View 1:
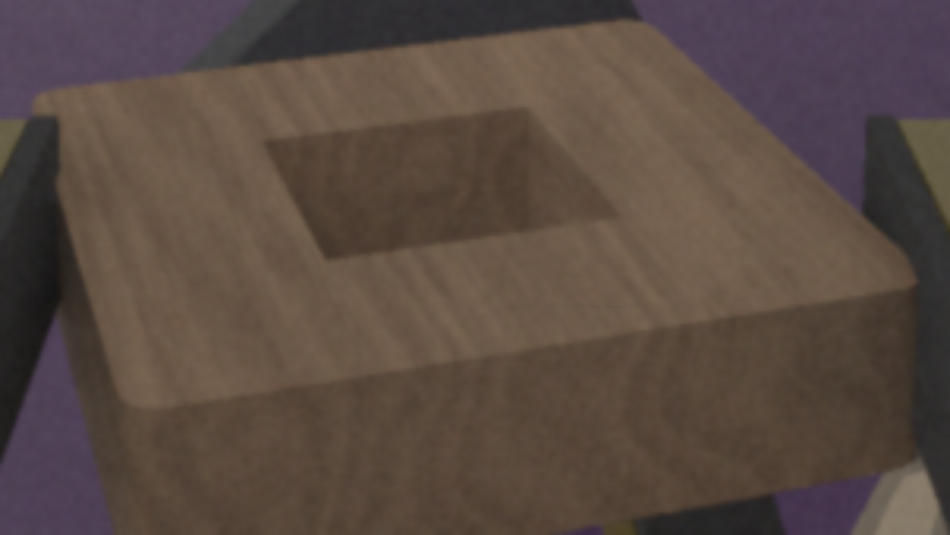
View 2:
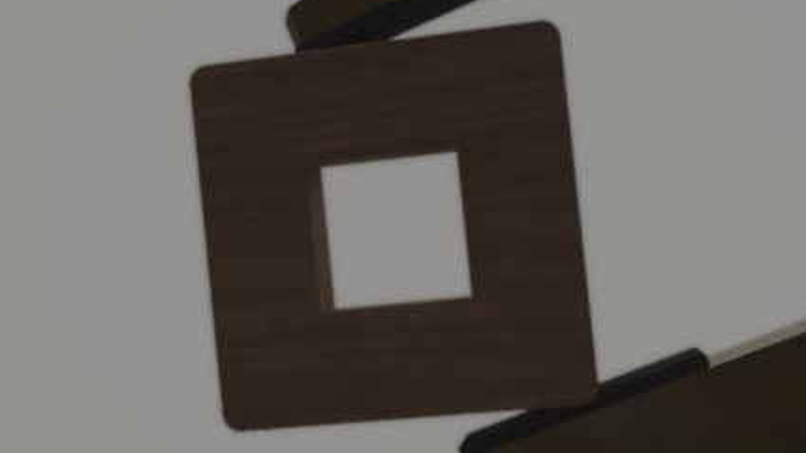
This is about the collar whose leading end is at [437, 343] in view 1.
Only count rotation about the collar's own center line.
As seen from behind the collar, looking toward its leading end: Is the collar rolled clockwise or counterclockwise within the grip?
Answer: Counterclockwise
